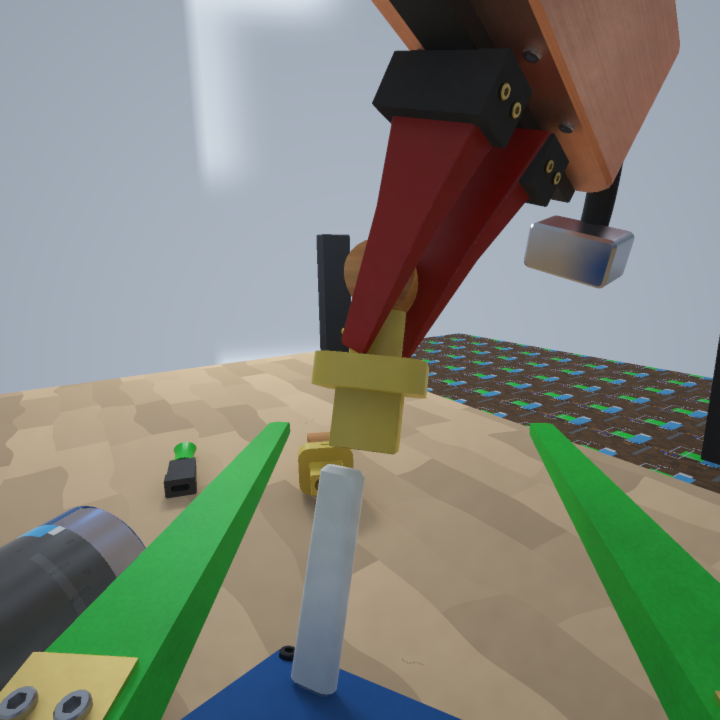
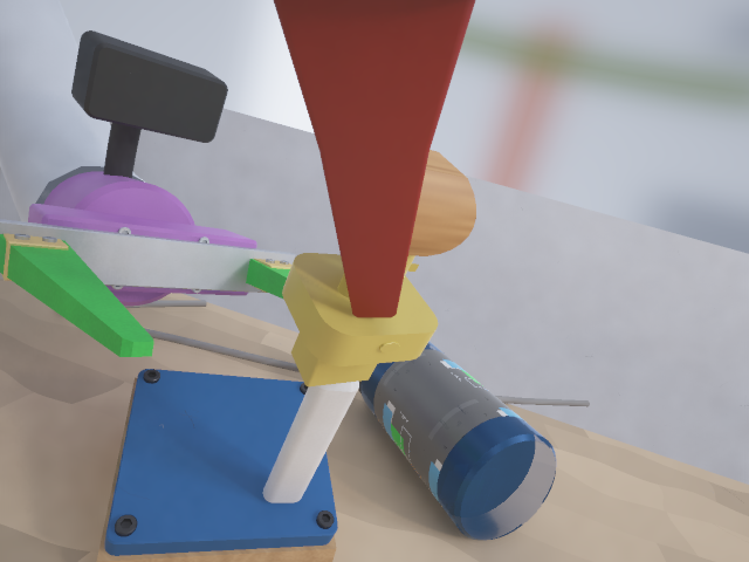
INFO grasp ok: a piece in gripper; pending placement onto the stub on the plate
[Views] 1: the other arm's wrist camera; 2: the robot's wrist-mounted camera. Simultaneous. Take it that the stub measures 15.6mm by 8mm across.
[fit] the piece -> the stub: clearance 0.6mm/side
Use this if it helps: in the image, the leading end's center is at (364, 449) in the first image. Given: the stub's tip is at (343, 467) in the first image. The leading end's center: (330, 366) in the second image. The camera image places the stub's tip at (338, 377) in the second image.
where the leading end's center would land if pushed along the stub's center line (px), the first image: (361, 470)
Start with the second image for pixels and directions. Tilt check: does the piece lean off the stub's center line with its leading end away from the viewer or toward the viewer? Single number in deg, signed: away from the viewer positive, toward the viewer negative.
-1
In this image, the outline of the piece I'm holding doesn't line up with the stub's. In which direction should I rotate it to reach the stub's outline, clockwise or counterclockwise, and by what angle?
Clockwise, 14°.
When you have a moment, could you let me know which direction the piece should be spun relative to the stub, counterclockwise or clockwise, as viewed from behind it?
Clockwise
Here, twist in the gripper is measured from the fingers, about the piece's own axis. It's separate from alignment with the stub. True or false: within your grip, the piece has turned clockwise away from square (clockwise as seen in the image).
False
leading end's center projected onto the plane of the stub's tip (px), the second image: (323, 381)
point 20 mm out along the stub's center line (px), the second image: (360, 331)
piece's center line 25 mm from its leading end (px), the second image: (360, 304)
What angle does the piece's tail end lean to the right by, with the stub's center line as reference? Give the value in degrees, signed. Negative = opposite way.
1
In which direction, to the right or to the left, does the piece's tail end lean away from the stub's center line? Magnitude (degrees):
1° right
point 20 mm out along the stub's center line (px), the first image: (352, 407)
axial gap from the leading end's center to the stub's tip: 6.9 mm
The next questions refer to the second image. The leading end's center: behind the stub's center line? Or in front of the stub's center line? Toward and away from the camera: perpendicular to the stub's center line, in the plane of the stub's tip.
in front
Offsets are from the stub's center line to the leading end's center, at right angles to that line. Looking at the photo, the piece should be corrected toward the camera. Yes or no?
No
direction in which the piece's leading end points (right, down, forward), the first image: [-0.11, 0.99, -0.11]
